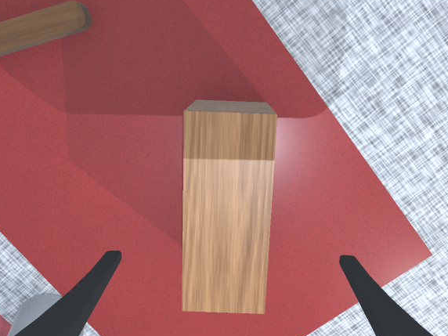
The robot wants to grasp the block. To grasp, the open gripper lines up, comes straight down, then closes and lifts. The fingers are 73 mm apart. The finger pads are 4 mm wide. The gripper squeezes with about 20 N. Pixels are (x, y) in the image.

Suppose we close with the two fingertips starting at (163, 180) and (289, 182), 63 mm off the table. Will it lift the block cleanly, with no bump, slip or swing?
Yes
